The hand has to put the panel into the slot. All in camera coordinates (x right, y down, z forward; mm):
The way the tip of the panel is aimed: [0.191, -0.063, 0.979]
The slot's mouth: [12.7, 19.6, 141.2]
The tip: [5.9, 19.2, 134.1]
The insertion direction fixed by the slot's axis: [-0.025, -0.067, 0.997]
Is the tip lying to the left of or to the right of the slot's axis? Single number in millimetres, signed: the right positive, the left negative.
-7.0

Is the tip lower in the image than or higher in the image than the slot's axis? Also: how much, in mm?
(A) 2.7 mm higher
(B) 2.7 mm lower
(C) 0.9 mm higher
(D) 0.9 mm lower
C

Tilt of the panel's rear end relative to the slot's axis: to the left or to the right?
left
